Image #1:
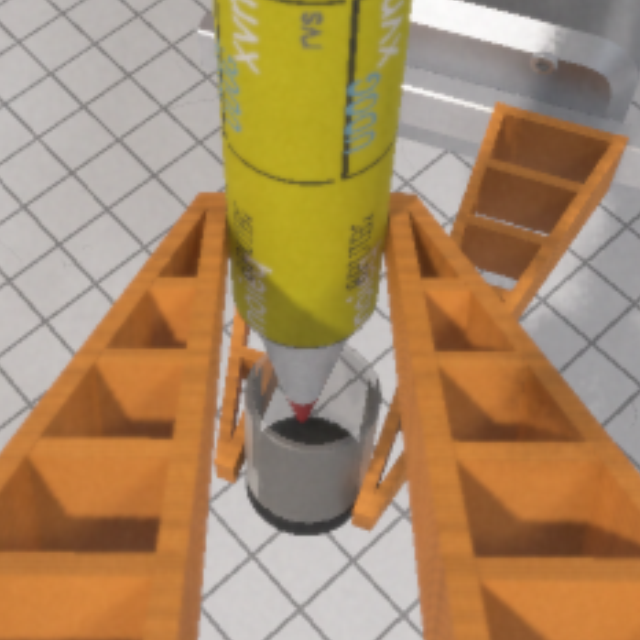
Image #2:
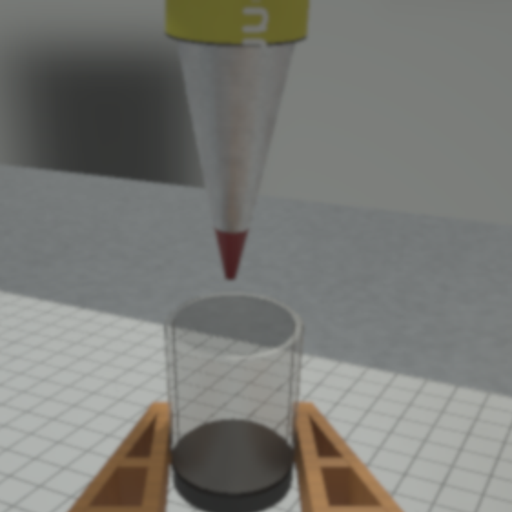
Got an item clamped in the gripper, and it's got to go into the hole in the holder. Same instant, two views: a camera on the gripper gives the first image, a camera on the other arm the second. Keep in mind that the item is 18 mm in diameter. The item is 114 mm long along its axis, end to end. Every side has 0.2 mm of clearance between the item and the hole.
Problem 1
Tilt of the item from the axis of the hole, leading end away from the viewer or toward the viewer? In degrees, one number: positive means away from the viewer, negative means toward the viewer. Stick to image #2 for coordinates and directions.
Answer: -2
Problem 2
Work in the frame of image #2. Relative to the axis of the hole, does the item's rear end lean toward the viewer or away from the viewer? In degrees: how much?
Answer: away, 2°
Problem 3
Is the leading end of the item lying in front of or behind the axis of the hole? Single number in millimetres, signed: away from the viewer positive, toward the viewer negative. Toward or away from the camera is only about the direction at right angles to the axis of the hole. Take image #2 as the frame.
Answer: 7
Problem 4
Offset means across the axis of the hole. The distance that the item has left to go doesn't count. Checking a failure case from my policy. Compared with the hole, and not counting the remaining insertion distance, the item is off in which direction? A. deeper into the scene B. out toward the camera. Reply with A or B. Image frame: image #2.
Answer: A
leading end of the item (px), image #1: (302, 415)
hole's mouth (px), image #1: (313, 391)
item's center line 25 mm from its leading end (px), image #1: (304, 323)
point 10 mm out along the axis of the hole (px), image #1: (316, 356)
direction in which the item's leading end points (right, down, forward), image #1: [0.01, 0.58, 0.82]
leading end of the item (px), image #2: (230, 278)
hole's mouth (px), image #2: (233, 323)
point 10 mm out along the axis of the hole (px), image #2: (234, 261)
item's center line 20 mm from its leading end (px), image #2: (233, 142)
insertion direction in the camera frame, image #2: [0.00, 0.79, 0.61]
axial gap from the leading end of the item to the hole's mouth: 4 mm
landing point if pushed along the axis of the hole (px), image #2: (230, 301)
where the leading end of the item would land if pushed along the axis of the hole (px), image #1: (301, 429)
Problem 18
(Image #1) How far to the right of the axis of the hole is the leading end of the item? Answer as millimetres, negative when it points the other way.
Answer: -1
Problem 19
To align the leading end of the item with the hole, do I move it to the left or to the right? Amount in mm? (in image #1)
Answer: right, 1 mm
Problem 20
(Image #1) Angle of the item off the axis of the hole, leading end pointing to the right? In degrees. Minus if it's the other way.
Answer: 1
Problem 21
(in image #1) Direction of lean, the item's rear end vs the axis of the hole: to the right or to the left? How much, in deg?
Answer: left, 1°
